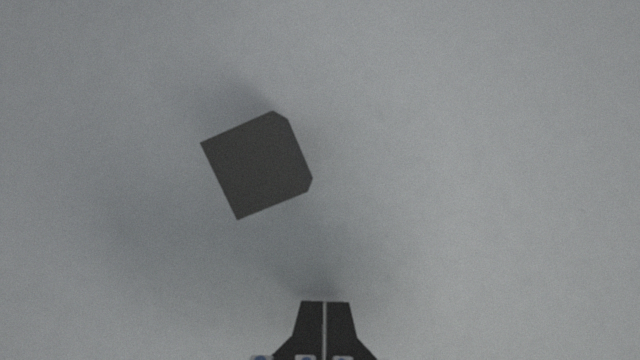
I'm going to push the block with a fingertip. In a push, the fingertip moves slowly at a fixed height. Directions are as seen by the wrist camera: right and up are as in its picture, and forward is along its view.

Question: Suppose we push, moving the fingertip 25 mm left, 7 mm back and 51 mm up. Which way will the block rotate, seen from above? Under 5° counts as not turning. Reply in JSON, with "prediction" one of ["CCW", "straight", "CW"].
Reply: {"prediction": "CW"}

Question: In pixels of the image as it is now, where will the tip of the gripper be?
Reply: (262, 189)

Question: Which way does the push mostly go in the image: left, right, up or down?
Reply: up

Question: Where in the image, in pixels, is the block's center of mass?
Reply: (265, 163)

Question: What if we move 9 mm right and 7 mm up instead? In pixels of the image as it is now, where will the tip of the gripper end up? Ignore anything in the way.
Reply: (345, 292)
